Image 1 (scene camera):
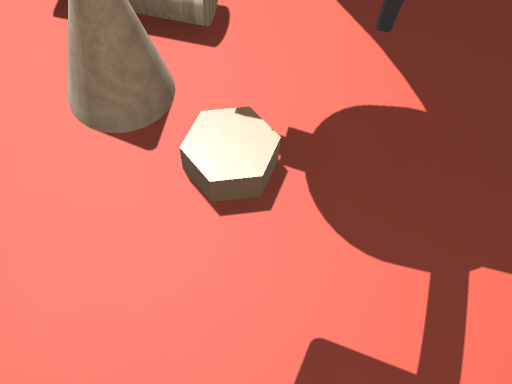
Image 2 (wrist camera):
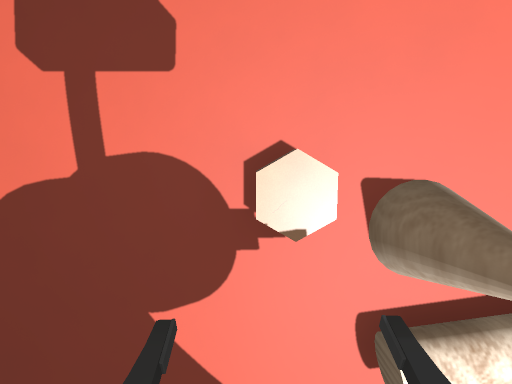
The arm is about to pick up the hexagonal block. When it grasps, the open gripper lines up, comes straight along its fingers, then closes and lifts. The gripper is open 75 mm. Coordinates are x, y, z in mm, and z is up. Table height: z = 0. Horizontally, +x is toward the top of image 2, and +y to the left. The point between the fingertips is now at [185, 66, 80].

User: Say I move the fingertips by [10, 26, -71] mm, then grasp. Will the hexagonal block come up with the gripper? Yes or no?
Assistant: No

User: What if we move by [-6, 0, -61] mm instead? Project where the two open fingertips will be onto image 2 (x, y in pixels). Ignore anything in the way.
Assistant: [204, 274] and [334, 272]

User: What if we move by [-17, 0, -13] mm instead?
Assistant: [186, 344] and [364, 340]
